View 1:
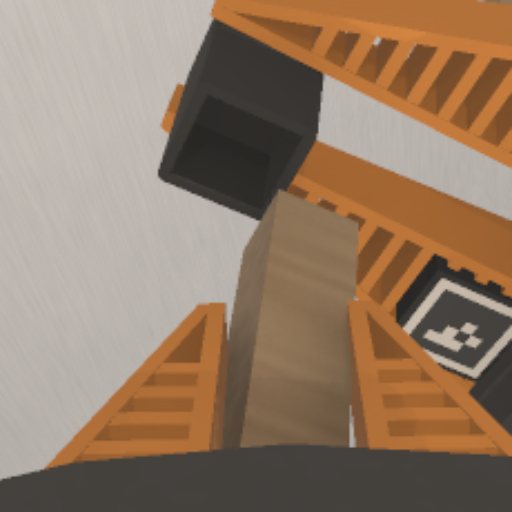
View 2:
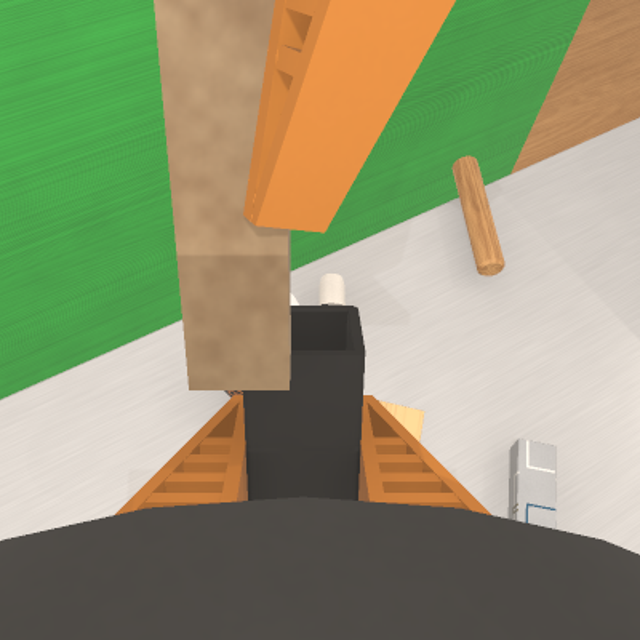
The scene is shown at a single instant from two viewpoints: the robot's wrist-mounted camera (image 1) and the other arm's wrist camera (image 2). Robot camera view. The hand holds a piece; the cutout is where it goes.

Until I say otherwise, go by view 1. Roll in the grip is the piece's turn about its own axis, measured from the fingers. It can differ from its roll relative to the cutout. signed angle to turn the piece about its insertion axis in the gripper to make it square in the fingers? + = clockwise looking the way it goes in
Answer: -26°
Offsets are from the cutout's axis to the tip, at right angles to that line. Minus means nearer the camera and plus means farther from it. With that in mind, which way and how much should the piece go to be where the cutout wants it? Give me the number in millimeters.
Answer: -10.3 mm
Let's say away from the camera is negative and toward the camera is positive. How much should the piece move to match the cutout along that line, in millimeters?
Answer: +10.3 mm
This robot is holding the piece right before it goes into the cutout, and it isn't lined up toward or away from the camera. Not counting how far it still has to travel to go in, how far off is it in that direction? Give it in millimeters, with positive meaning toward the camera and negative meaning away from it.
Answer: -10.3 mm
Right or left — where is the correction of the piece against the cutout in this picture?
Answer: Left
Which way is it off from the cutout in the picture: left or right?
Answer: Right
